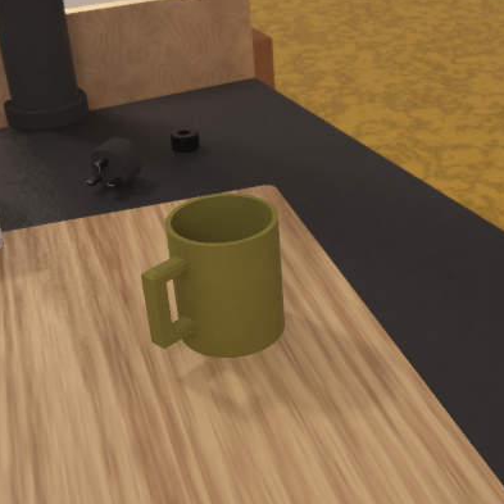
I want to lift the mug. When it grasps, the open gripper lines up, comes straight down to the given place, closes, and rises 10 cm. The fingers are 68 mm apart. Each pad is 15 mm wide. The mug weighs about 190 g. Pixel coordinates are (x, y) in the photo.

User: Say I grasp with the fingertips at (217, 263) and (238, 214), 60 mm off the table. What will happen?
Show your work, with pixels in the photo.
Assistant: Way in: clear.
The fingers overlap it by 25 mm from their tips.
Width at the pads: 4 mm
Once gripped, the pads press on it head-on.
Weight: about 190 g
Center of mass: (221, 285), 39 mm horizontally from the middle of where it's gripped
The pads can hold that.
Answer: It's held firmly, and lifts cleanly.
